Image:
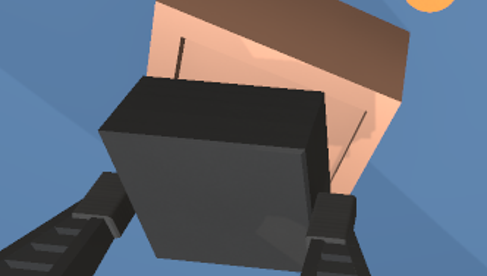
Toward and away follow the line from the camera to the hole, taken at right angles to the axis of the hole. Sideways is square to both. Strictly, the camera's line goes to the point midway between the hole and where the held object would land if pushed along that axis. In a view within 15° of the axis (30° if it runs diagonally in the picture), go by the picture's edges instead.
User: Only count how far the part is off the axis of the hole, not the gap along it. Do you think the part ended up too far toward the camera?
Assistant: No
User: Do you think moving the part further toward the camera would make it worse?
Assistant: No
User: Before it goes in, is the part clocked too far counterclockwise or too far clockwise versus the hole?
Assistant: counterclockwise
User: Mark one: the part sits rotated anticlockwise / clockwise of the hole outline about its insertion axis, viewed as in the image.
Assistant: anticlockwise
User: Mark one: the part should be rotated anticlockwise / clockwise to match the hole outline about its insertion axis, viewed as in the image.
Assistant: clockwise
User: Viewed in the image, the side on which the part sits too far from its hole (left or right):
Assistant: Left
